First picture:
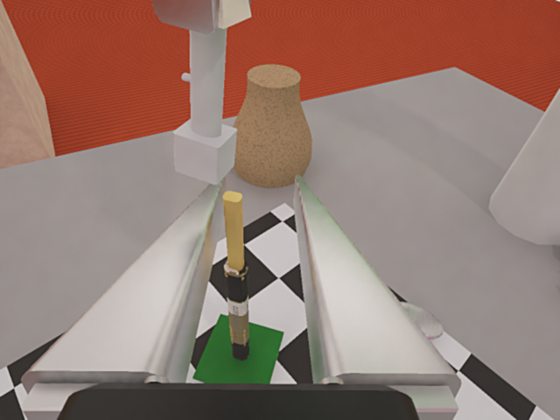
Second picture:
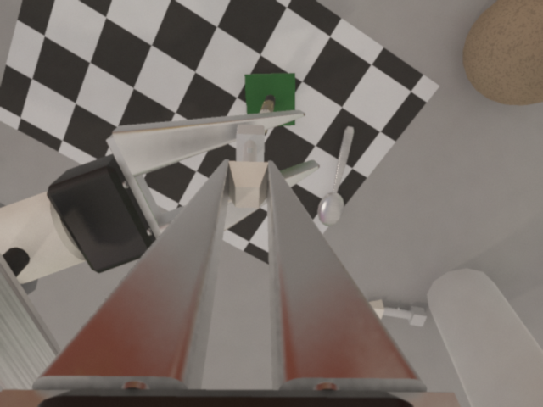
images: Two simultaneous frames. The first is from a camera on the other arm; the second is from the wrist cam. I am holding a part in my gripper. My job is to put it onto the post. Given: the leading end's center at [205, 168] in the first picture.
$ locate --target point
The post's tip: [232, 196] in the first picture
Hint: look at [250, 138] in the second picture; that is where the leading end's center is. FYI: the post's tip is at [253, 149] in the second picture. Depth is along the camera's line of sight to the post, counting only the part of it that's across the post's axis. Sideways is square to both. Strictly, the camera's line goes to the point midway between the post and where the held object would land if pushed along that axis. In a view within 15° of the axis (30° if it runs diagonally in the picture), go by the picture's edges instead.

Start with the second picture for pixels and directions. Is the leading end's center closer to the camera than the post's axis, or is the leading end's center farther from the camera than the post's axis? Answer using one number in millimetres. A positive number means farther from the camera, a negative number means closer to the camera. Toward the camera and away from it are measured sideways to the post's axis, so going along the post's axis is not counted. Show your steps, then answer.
The second picture: leading end at [250, 138], post at [253, 149]
The first picture: leading end at [205, 168], post at [232, 196]
Let g be the gap along the axis, d the offset away from the second picture's camera, and s the offset to the right in the second picture
s ≈ -4.0 mm
In the second picture it looks -5.2 mm out along the axis: 0.33 g + 0.94 d + 0.02 s = -5.2
In the first picture it looks 11.2 mm out along the axis: 0.73 g - 0.48 d + 0.48 s = 11.2
Solving: g = 11.7 mm, d = -9.6 mm
=> -9.6
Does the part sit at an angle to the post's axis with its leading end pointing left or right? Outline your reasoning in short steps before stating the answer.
Leading end at [250, 138]
50 mm back along its center line: [248, 177]
If it were straight, that would be at [238, 170]
The difference has a component of 11.9 px right
At about 2.13 px/mm, that's 11.9 / 2.13 = 5.6 mm
Its back end leans asin(5.6 / 50) = 6° that way, so its leading end points left
=> Left
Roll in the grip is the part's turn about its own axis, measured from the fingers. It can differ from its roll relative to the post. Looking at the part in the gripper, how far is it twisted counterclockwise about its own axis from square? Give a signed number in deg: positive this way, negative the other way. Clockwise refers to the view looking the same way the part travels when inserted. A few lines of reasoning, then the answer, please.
Across its leading end, its midline runs from [237, 138] to [263, 139]
Square in the fingers, that would run from [237, 138] to [263, 139]
So it's rolled about 0°
=> 0
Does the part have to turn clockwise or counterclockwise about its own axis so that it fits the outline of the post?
Counterclockwise
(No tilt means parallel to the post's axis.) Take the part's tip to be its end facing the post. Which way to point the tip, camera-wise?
Away from the camera.
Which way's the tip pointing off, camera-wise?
Toward the camera.
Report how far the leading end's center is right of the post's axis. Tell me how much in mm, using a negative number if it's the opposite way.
-4.0
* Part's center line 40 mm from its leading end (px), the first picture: [207, 59]
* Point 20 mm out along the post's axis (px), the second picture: [250, 160]
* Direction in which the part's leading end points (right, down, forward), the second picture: [-0.02, -0.50, 0.86]
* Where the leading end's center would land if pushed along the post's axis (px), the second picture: [252, 133]
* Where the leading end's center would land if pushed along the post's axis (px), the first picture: [208, 190]
